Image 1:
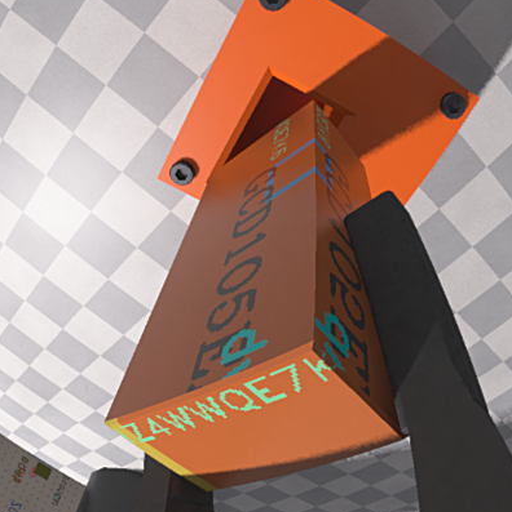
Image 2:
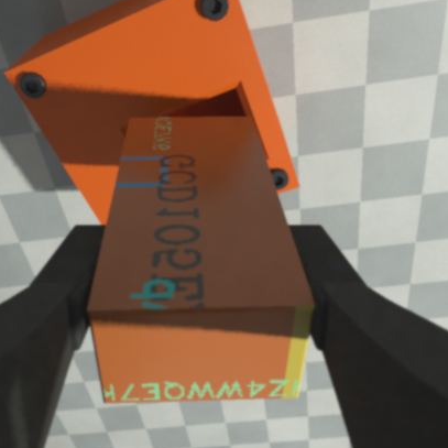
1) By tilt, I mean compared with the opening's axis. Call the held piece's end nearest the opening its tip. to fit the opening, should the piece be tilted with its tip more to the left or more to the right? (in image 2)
right

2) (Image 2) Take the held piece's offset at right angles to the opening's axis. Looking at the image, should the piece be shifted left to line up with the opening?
No

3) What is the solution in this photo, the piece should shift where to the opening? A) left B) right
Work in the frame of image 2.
B

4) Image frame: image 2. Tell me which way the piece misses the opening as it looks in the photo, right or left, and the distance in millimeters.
Left, 1.1 millimeters

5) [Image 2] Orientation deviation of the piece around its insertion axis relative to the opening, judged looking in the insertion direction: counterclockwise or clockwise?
clockwise

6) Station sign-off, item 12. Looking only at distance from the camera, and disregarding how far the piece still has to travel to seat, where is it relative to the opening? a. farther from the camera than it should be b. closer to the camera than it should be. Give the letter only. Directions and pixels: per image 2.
b

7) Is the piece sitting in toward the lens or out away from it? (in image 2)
in
